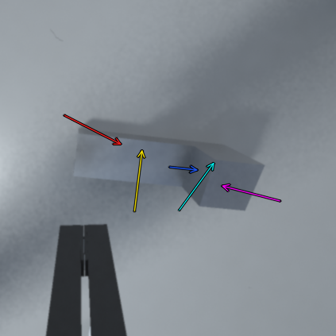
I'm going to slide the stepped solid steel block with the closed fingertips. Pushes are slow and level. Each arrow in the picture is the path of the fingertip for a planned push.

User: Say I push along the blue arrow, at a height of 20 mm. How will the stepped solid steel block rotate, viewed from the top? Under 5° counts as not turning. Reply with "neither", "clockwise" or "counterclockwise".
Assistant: neither

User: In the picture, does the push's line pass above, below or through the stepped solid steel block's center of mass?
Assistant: Through it

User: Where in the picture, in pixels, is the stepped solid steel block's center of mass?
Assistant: (171, 165)

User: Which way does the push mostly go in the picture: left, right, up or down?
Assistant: right

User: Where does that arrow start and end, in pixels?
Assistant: From (169, 167) to (196, 169)
